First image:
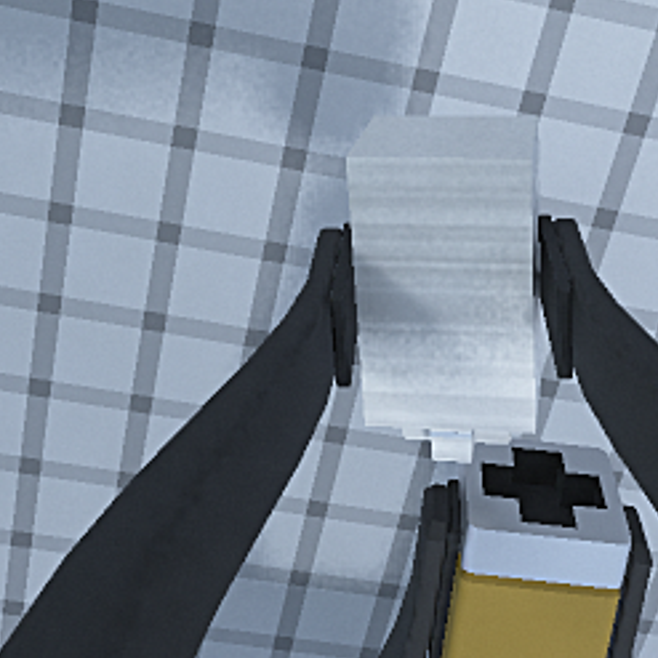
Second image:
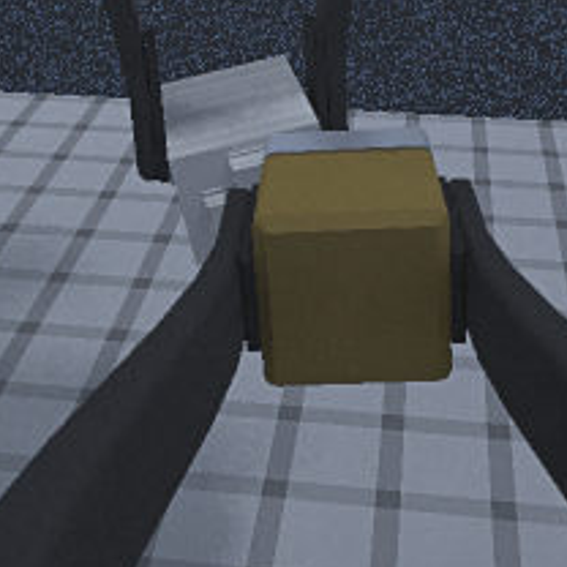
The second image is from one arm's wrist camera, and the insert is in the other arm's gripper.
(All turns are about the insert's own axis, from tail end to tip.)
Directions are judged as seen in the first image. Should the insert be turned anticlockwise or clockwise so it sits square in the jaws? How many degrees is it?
anticlockwise, 8°
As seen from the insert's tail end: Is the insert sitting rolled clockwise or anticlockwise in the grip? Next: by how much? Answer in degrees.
clockwise, 8°
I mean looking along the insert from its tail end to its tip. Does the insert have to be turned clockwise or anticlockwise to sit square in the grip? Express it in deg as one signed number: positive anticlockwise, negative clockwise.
8
